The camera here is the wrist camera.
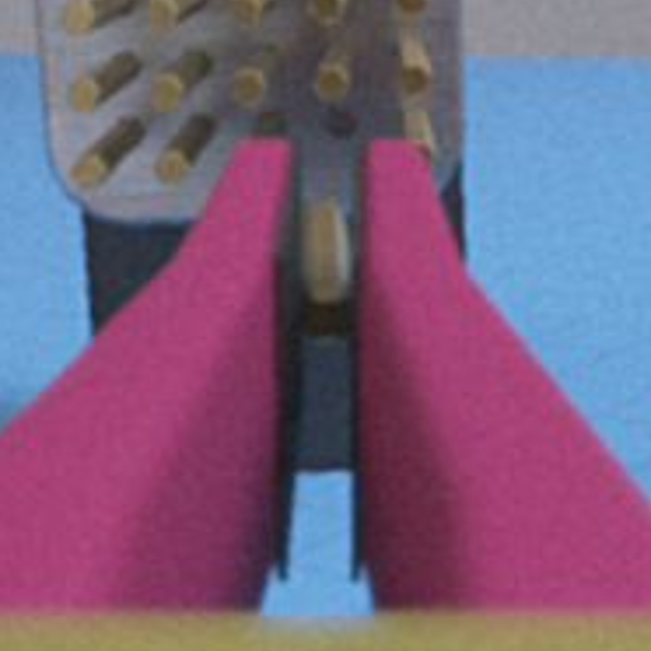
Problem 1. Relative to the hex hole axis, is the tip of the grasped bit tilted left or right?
left
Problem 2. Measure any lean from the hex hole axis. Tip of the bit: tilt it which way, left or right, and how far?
2° to the right
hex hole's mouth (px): (340, 122)
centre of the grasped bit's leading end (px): (322, 220)
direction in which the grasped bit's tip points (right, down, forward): [-0.03, -0.17, 0.99]
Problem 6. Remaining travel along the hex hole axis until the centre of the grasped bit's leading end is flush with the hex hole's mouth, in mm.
Hard to tell from nearly end-on: roughly 63 to 90 mm. A look from the side would help.
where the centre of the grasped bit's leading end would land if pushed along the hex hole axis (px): (337, 126)
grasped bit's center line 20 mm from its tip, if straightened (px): (316, 257)
